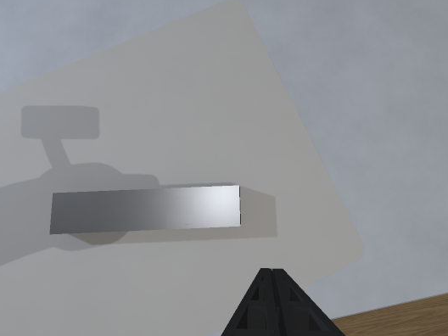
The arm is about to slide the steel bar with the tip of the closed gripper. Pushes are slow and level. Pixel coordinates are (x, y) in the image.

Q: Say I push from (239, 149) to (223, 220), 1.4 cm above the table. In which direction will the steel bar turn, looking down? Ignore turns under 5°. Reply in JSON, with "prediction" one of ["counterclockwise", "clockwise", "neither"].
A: {"prediction": "clockwise"}
